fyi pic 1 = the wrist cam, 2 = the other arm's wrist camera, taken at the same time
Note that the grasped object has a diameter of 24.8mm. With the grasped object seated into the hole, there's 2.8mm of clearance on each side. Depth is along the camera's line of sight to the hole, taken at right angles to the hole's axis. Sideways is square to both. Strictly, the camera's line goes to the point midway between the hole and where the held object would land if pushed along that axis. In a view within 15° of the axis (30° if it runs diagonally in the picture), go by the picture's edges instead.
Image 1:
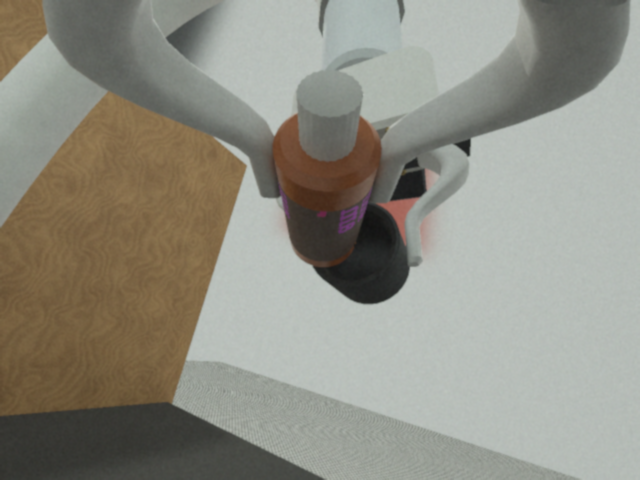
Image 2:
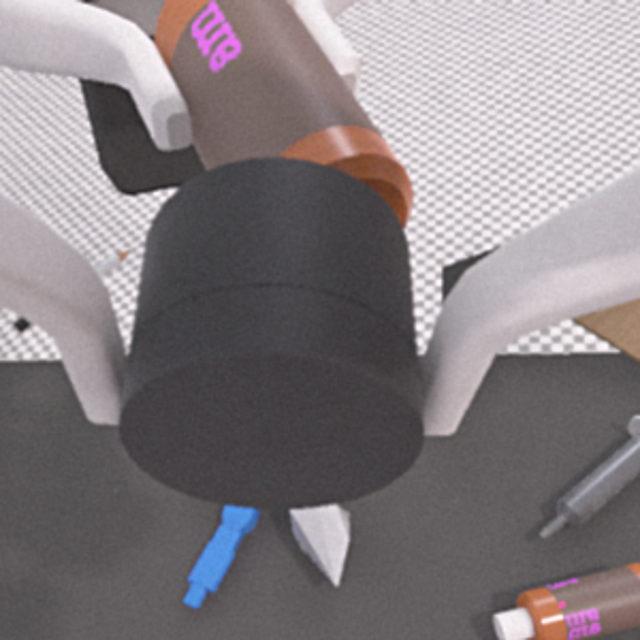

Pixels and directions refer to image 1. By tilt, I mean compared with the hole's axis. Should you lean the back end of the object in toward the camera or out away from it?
away
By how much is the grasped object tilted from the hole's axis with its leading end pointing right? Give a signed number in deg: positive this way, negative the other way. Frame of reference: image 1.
-18.4
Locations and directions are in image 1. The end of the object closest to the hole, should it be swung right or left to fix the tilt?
It should be swung right.
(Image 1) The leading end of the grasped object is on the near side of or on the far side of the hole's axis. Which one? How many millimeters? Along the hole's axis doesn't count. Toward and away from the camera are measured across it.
5.3 mm to the far side
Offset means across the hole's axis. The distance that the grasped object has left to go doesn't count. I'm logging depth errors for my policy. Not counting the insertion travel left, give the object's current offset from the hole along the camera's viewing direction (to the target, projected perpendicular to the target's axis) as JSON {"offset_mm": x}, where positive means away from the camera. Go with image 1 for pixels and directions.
{"offset_mm": 5.3}
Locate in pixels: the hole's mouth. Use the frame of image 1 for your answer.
x=351, y=241
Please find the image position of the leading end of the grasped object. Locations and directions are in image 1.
x=322, y=238
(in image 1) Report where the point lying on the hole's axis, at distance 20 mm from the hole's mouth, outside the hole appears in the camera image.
x=333, y=217
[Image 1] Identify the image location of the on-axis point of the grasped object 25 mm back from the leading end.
x=324, y=203
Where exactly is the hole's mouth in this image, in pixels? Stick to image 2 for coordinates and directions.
x=277, y=275
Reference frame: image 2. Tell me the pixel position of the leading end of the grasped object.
x=342, y=243
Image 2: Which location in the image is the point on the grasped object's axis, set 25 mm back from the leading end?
x=277, y=135
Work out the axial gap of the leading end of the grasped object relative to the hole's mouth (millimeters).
6.8
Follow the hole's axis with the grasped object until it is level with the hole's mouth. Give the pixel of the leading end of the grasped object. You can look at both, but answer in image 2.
x=342, y=279
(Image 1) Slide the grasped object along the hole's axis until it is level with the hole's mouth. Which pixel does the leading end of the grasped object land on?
x=329, y=245
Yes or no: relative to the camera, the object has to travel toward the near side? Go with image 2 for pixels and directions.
Yes
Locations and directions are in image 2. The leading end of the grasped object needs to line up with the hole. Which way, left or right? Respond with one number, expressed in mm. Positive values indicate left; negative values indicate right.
+9.3
